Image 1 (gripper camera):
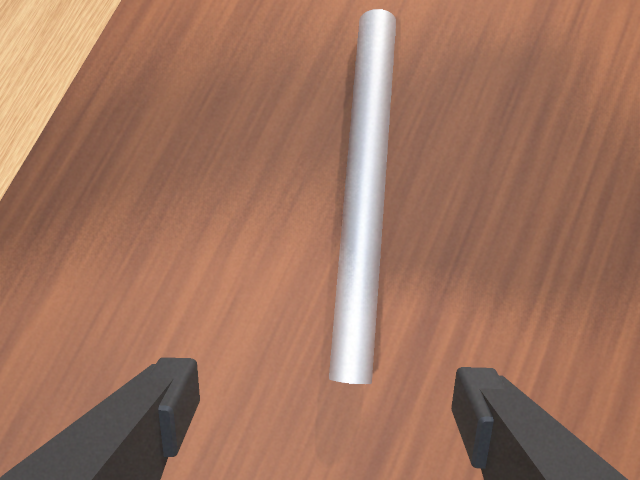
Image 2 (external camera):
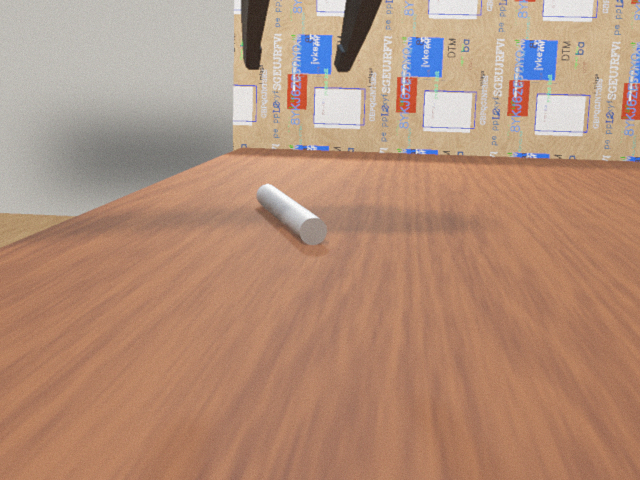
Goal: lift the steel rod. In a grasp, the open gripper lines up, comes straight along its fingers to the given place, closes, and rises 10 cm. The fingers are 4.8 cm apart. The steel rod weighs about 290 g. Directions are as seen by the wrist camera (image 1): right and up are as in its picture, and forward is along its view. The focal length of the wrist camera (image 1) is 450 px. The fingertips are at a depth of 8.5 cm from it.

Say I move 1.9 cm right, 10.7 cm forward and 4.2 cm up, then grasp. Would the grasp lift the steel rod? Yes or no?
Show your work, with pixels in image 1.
Open fingertips: [310, 204] and [422, 206]
Their height above the table: 1.0 cm
Way in: clear.
The fingers overlap it by 1.1 cm from their tips.
Width at the pads: 1.6 cm
Once gripped, the pads press on it about 5° from head-on.
Weight: about 290 g
Center of mass: [364, 187]
The pads can hold that.
Answer: Yes

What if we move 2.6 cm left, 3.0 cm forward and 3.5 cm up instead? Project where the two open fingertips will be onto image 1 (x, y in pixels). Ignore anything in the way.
[130, 206] and [317, 210]
